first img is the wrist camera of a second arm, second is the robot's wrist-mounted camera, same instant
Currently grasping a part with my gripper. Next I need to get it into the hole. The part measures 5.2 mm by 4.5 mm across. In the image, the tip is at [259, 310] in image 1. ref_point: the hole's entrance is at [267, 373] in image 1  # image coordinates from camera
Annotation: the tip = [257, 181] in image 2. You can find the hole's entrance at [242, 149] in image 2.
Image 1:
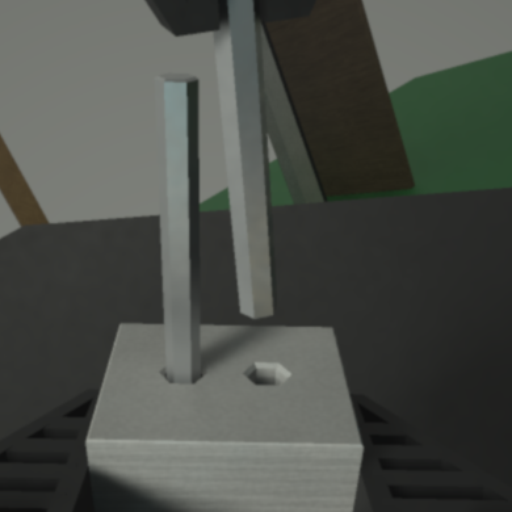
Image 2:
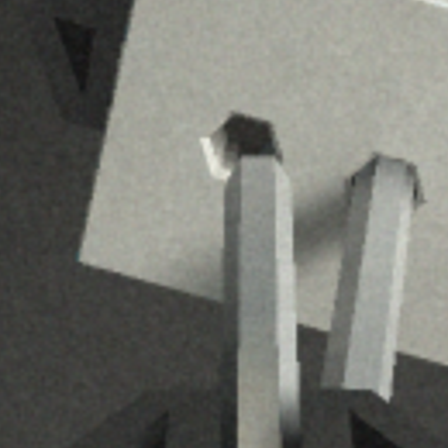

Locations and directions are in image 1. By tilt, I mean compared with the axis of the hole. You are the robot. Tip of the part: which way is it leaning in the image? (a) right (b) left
a
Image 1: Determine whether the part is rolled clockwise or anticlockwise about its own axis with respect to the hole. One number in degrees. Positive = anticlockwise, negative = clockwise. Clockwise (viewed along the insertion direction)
14
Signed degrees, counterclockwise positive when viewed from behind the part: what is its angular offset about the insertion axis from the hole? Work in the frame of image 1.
+14
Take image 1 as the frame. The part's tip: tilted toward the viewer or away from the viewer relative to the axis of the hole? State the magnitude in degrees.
3° away
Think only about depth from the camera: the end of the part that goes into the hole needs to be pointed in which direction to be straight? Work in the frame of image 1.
Toward the camera
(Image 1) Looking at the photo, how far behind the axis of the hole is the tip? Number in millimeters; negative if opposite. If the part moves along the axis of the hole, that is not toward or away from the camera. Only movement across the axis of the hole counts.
-4.5
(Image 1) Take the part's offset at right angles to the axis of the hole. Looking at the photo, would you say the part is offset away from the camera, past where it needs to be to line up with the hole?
No
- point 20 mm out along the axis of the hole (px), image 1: [274, 247]
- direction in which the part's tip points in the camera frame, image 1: [0.10, 0.78, 0.62]
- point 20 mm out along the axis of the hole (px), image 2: [209, 267]
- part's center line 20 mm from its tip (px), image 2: [258, 310]
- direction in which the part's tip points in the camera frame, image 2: [0.01, -0.61, 0.80]
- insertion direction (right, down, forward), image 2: [0.13, -0.62, 0.78]
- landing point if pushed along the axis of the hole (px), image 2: [276, 110]
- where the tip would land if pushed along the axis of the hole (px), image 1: [255, 389]
